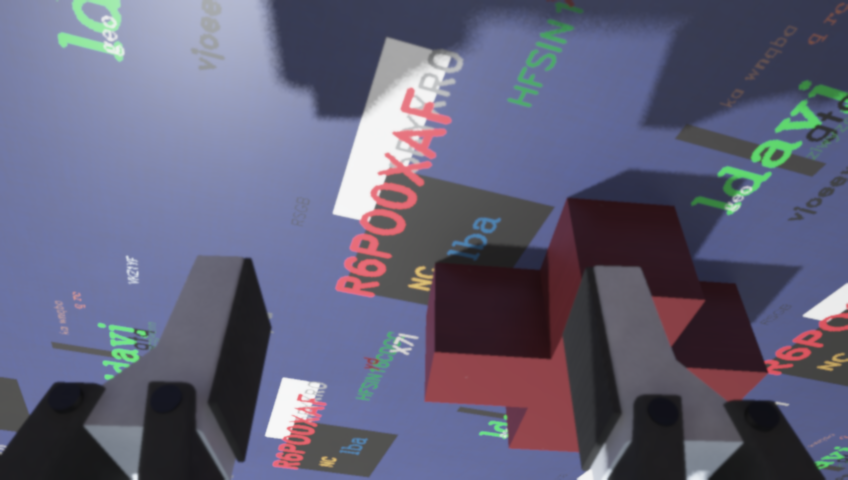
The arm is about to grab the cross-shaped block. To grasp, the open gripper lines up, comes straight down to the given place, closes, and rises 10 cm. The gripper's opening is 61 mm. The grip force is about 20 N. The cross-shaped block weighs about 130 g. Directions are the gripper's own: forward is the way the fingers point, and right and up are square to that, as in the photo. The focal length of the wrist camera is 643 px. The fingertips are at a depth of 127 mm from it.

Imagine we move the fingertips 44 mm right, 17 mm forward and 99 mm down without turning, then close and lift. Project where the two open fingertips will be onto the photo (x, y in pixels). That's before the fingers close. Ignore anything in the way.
(454, 429) and (637, 434)

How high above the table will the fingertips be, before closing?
30 mm

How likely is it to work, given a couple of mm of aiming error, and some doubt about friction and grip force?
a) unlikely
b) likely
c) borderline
c

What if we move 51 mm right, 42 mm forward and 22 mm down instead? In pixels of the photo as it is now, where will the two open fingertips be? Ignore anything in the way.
(496, 217) and (726, 223)

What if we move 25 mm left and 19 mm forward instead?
(162, 219) and (445, 226)
